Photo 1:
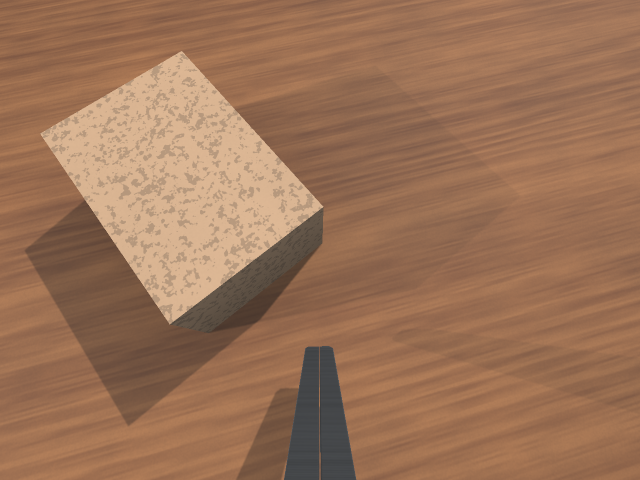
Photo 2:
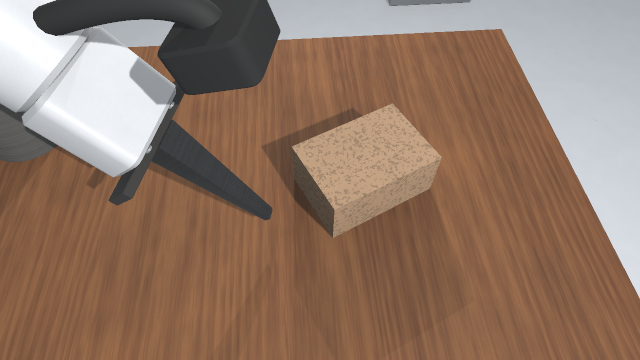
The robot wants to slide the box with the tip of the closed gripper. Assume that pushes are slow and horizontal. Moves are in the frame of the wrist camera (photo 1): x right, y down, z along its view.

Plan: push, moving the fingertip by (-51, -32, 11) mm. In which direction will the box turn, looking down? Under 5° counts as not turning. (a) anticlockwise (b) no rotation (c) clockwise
c

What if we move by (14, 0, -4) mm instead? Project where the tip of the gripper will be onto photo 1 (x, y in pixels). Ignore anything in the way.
(360, 353)
